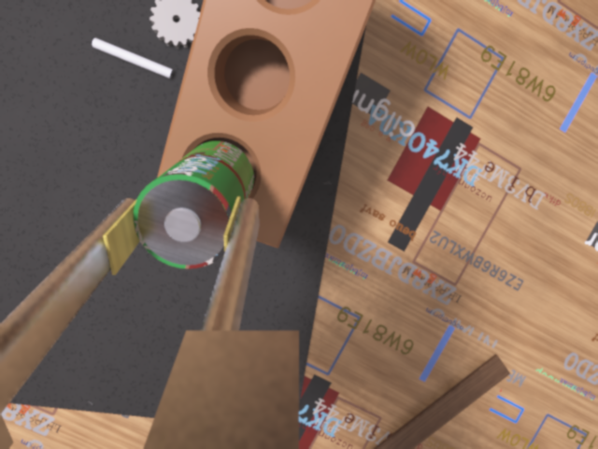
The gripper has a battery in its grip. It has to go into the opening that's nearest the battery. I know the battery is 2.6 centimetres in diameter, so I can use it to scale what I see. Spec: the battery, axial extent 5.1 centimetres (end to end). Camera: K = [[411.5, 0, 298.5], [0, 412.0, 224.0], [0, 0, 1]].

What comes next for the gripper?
It's lined up and straight, so slide it straight in.
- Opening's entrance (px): (220, 173)
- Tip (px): (218, 176)
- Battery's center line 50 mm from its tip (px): (183, 224)
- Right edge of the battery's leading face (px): (253, 176)
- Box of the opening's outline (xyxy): [185, 138, 255, 207]
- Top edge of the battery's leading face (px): (216, 141)
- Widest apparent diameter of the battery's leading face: 72 px
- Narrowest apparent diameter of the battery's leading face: 66 px
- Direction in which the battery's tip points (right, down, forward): [0.00, -0.36, 0.93]
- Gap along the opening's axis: 5 mm
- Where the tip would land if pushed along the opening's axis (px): (221, 173)
